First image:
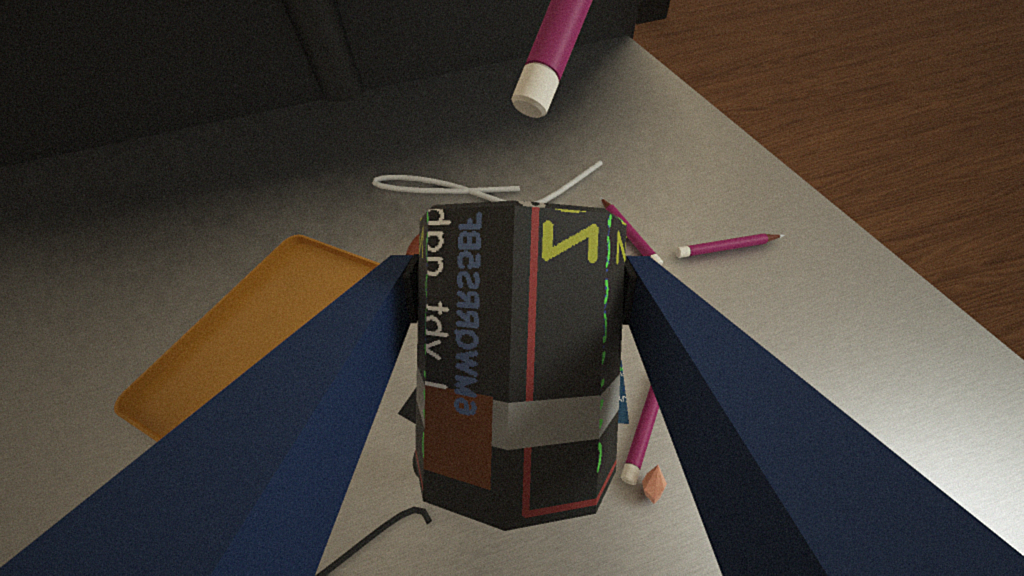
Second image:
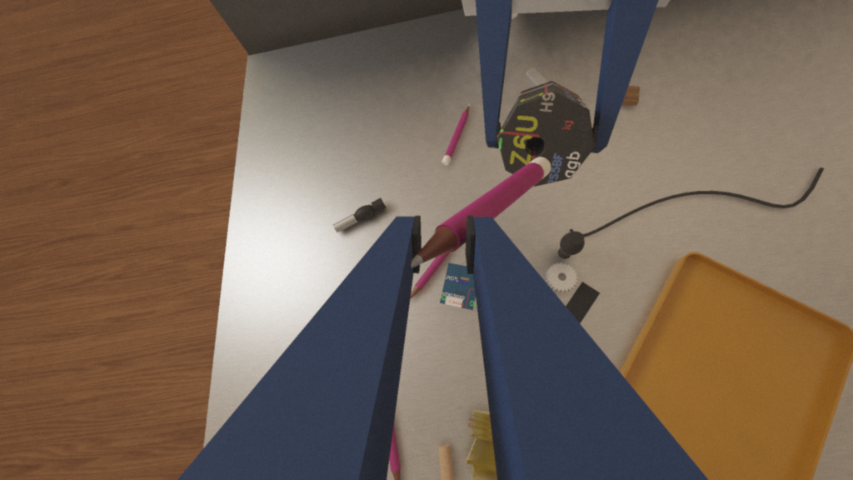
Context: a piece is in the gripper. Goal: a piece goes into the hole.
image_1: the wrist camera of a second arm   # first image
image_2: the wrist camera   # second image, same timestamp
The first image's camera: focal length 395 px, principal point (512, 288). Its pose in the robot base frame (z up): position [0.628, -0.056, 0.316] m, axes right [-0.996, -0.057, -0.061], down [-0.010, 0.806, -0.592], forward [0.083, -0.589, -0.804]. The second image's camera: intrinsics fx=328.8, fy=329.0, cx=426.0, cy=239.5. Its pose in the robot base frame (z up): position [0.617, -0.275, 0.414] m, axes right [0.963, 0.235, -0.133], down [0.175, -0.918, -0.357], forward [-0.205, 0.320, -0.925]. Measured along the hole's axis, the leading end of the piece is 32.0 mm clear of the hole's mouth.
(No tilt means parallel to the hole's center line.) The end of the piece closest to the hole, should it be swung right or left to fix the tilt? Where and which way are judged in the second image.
It should be swung left.

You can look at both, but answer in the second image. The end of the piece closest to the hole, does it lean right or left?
It leans right.

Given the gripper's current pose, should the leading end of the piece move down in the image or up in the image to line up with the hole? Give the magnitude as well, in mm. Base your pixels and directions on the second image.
up, 2.4 mm

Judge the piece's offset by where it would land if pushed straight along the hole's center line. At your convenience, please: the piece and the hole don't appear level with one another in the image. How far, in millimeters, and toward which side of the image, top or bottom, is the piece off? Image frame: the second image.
Toward the bottom, 2.4 mm

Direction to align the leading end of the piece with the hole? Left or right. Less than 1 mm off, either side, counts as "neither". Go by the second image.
left

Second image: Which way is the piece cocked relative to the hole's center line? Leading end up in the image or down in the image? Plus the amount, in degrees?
up, 2°

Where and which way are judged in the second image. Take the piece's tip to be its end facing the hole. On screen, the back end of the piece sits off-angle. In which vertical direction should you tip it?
Up
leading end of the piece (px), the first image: (527, 109)
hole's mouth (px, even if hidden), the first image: (538, 219)
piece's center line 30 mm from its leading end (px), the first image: (567, 12)
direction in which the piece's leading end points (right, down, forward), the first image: [-0.38, 0.93, 0.03]
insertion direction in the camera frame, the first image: [-0.03, 1.00, 0.05]
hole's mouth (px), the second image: (535, 146)
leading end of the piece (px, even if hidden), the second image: (541, 166)
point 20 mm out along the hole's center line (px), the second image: (534, 155)
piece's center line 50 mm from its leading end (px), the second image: (499, 198)
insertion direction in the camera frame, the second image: [0.29, -0.49, 0.83]
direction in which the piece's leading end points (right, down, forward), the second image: [0.61, -0.43, 0.67]
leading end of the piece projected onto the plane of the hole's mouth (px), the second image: (541, 151)
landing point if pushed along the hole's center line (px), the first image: (524, 219)
